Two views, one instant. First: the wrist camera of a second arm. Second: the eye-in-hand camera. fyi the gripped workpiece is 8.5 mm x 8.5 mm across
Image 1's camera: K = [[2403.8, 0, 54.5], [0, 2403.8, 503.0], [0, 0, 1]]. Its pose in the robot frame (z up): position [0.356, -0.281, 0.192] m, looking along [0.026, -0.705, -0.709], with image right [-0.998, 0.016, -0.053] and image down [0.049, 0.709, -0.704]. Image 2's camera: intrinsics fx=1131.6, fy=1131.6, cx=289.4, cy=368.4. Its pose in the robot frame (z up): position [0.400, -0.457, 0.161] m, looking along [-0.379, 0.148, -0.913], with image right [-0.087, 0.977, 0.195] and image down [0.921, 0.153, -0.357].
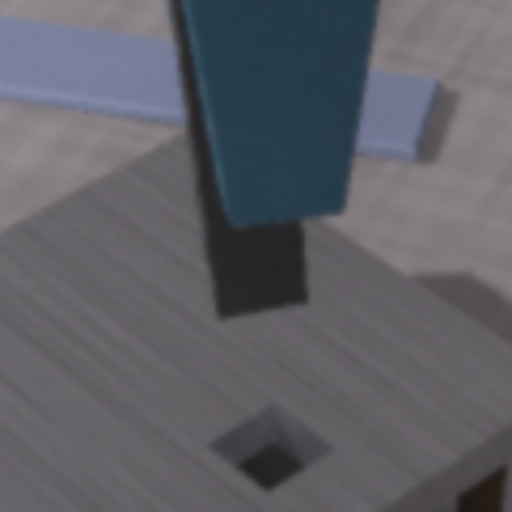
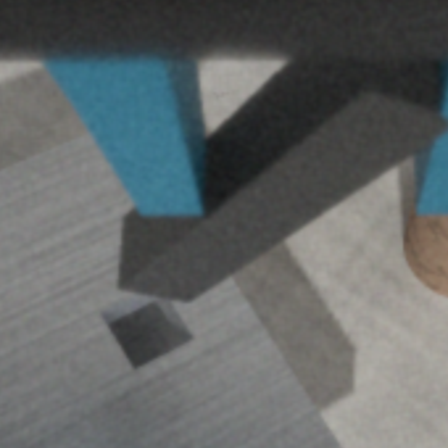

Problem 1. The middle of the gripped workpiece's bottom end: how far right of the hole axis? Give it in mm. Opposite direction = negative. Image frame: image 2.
-1
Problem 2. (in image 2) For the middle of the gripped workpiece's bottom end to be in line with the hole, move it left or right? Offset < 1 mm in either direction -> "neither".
neither
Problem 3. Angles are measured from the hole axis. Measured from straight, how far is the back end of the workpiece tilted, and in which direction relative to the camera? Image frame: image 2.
4°, toward the camera
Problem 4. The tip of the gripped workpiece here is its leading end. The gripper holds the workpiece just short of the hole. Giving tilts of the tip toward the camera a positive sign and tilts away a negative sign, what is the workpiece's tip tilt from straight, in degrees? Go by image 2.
-4°
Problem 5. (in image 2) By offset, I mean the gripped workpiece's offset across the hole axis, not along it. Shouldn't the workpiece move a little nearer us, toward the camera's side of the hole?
No
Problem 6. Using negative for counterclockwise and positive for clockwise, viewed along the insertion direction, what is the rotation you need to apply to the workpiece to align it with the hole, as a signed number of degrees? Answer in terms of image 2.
-32°
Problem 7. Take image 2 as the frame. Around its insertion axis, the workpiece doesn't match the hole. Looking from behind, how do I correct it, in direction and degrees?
Counter-clockwise by 32°
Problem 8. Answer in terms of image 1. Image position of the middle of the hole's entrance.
(270, 447)
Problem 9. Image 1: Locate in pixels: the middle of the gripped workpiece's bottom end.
(255, 277)
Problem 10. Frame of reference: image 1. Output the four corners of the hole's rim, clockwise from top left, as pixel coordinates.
(206, 444), (273, 403), (335, 449), (267, 492)
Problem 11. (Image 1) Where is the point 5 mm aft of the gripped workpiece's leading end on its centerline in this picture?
(252, 248)
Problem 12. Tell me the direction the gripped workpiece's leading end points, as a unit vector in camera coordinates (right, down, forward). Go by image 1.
[0.13, 0.45, 0.88]
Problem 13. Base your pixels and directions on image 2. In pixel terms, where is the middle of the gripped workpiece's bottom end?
(154, 262)
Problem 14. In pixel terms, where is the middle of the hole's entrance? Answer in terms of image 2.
(147, 325)
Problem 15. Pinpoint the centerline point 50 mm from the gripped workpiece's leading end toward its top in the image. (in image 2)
(403, 63)
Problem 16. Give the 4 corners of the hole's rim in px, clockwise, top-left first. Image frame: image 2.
(99, 312), (159, 283), (194, 338), (134, 369)
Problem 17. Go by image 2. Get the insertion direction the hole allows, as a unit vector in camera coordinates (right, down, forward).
[-0.19, 0.36, 0.91]
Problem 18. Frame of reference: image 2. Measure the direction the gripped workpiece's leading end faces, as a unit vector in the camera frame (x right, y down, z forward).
[-0.47, 0.21, 0.85]
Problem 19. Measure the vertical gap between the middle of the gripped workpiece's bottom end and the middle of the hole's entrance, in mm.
22 mm
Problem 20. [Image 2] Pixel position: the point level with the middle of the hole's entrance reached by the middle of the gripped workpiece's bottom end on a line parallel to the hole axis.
(139, 336)
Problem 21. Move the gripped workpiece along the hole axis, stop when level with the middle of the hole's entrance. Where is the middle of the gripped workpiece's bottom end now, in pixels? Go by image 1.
(254, 442)
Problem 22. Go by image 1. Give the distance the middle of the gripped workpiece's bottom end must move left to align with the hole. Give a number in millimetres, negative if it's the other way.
-2
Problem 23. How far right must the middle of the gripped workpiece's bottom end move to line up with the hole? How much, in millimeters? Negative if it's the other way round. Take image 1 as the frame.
2
